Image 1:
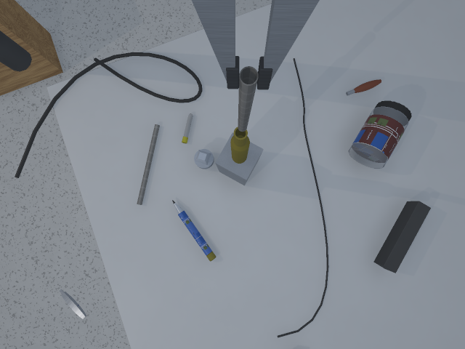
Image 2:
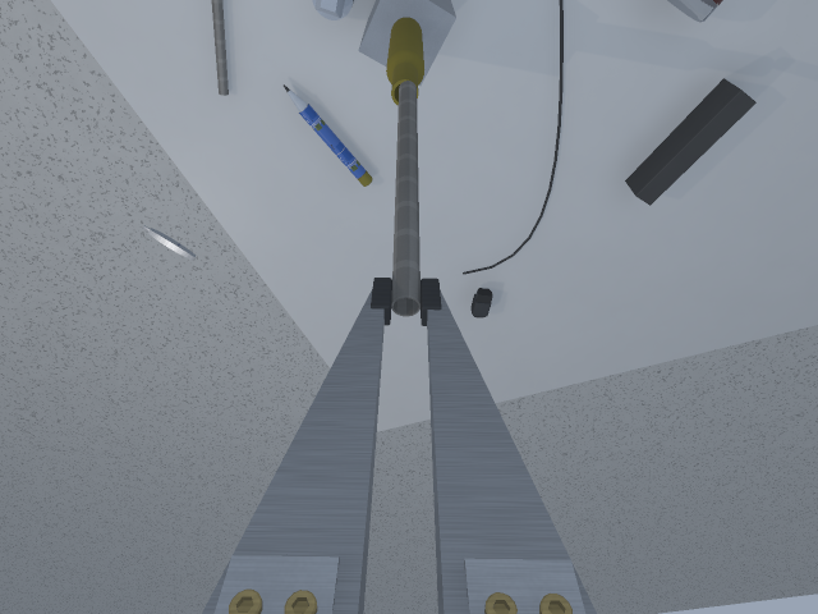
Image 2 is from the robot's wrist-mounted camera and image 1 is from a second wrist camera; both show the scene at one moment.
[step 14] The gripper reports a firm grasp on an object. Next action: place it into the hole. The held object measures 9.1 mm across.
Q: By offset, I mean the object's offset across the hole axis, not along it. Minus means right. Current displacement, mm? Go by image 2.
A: -1.5 mm
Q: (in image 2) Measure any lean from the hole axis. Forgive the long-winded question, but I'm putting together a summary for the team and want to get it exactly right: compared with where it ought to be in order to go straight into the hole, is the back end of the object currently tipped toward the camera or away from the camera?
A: Away
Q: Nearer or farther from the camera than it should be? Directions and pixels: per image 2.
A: nearer
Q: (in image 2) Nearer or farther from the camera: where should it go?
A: farther
